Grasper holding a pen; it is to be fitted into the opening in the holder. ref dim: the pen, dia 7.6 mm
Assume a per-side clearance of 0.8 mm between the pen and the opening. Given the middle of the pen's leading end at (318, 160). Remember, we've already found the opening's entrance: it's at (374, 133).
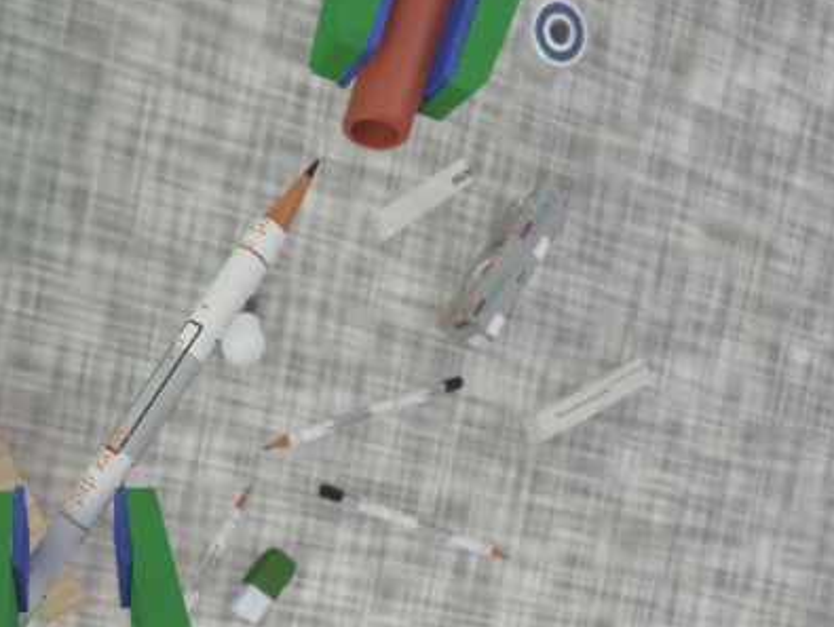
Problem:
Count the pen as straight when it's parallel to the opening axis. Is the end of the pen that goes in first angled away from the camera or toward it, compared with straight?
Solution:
away

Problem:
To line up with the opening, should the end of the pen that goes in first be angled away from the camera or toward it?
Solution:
toward

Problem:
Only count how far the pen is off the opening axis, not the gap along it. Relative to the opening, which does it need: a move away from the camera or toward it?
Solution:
toward

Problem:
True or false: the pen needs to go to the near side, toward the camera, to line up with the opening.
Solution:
True

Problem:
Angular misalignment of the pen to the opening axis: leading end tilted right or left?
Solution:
right

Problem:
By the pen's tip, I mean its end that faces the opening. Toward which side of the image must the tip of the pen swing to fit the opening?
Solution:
Left

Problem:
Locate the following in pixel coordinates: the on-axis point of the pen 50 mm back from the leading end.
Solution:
(171, 379)

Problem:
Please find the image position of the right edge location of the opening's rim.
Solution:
(398, 138)

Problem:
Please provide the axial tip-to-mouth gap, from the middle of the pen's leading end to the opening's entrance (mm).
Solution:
6 mm

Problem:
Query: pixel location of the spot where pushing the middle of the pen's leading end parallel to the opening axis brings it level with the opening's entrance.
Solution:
(328, 127)

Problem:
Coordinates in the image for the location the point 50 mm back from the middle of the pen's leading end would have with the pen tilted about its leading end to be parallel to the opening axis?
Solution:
(244, 416)

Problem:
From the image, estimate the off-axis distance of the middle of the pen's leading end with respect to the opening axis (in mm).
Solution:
9 mm
